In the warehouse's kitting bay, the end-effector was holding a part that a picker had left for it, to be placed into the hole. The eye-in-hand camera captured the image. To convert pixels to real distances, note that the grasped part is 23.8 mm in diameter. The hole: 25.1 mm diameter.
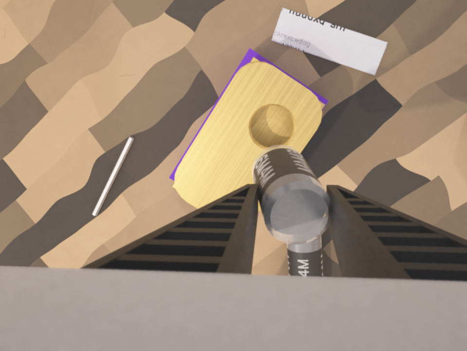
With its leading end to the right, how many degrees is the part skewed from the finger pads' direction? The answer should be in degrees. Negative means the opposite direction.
-8

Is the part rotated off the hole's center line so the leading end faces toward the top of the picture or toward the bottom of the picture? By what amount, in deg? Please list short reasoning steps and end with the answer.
Leading end at (278, 169)
30 mm back along its center line: (290, 195)
If it were straight, that would be at (283, 190)
The difference has a component of 5.2 px toward the bottom of the picture
At about 2.54 px/mm, that's 5.2 / 2.54 = 2.0 mm
Its tail end leans asin(2.0 / 30) = 4° that way, so its leading end points toward the top of the picture
Answer: up, 4°

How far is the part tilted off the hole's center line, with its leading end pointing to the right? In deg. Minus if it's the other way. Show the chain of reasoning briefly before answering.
Leading end at (278, 169)
30 mm back along its center line: (290, 195)
If it were straight, that would be at (283, 190)
The difference has a component of 6.6 px to the right
At about 2.68 px/mm, that's 6.6 / 2.68 = 2.5 mm
Its tail end leans asin(2.5 / 30) = 5° that way, so its leading end points to the left
Answer: -5

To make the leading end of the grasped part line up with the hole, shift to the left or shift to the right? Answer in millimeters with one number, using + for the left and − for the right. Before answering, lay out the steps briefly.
Leading end at (278, 169), hole at (272, 127)
Gap along the axis ≈ 67.1 mm
Pushed straight in, it lands at (270, 139)
Its miss has a component of 1.4 px to the left
Scale that way ≈ 1.72 px/mm
Offset = 1.4 / 1.72 = 0.8 mm
Answer: -0.8

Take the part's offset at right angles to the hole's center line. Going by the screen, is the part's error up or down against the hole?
The error is down on the screen.

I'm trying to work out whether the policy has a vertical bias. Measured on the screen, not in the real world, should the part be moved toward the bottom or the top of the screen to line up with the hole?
Top

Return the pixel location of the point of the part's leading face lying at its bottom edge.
(277, 190)

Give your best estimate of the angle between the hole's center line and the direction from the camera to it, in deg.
10°

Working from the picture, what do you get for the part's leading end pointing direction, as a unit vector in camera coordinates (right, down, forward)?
[-0.04, -0.34, 0.94]

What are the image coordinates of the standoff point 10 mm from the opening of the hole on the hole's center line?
(273, 130)
